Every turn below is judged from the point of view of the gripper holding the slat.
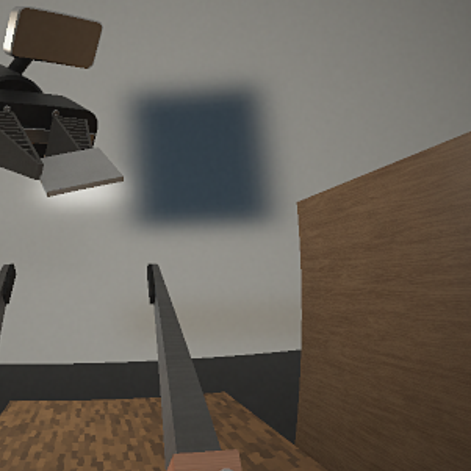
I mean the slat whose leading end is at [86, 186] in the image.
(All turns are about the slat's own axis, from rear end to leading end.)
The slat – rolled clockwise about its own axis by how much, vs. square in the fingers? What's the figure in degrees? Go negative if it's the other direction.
18

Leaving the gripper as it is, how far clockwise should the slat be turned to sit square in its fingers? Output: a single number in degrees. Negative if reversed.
-18
